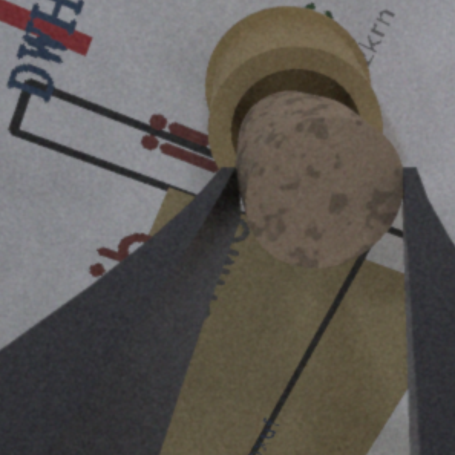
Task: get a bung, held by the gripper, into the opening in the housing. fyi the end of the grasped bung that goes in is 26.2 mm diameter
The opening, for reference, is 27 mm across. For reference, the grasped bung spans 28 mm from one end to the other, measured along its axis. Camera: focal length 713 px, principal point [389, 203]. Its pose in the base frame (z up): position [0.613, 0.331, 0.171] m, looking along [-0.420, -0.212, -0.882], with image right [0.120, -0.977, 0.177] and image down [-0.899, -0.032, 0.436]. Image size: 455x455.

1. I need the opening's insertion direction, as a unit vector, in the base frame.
[0.00, 0.00, -1.00]
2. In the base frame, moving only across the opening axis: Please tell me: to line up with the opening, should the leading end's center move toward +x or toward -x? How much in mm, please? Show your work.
Move to the right ≈ 2.1 mm, along [0.21, -0.98, 0.00]
Move further from the camera ≈ 0.6 mm, along [-0.98, -0.21, 0.00]
x: 2.1 × 0.21 + 0.6 × -0.98 = -0.1 mm
So: 0.1 mm -x
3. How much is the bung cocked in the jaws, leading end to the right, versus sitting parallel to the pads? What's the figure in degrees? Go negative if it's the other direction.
-21
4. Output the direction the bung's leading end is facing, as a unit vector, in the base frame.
[-0.02, 0.19, -0.98]
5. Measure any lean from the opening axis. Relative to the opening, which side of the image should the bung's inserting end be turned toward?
Right
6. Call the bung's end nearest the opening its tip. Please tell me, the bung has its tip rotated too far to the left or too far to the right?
Too far to the left.
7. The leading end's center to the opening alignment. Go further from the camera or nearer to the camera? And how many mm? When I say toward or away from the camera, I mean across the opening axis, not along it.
0.6 mm further
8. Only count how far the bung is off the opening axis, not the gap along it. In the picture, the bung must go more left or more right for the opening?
More right
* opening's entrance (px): [297, 132]
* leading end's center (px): [287, 138]
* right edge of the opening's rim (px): [361, 123]
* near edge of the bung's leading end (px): [280, 92]
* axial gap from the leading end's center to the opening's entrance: 4.0 mm
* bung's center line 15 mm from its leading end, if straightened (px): [292, 167]
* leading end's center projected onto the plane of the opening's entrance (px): [286, 131]
